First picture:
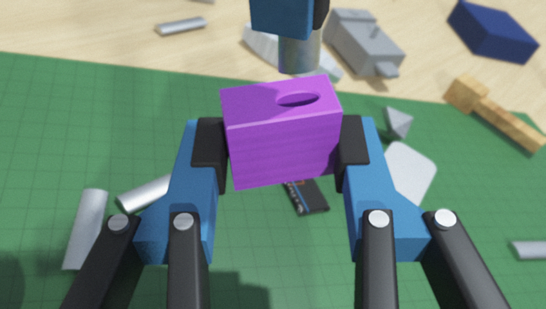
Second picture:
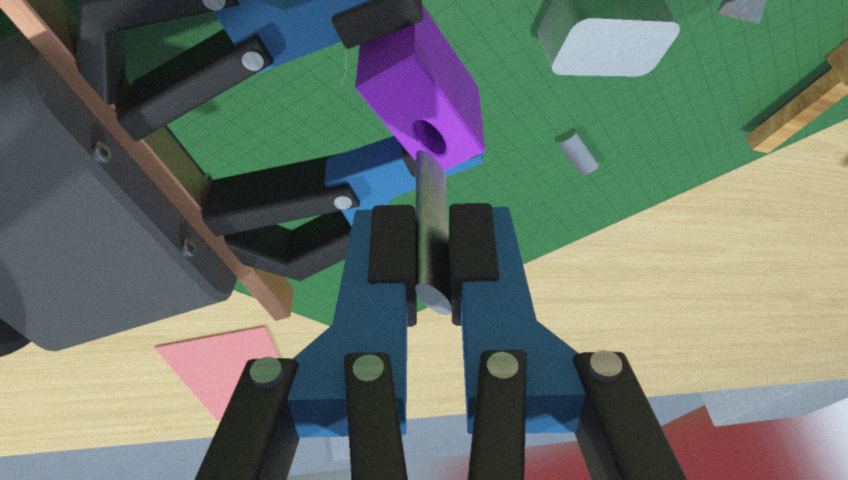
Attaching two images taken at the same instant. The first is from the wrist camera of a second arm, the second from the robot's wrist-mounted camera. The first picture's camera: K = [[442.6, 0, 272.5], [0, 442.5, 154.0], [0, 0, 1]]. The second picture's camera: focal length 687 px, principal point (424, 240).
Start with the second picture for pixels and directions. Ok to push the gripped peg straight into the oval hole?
Yes. It's lined up and straight, so guide it straight in.

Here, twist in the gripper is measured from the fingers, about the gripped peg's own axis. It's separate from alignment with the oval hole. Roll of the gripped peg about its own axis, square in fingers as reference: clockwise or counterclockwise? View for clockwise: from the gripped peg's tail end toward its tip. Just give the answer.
Counterclockwise
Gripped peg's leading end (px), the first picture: (298, 68)
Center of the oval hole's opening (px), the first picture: (297, 98)
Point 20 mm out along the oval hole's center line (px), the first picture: (300, 31)
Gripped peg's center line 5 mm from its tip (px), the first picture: (299, 51)
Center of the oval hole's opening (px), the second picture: (430, 138)
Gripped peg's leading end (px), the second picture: (430, 166)
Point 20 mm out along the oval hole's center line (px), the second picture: (431, 199)
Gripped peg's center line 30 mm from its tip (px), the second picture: (433, 273)
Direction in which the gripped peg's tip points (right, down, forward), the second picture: [-0.01, -0.72, 0.69]
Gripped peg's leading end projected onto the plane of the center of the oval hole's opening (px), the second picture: (430, 138)
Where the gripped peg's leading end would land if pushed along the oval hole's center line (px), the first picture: (297, 98)
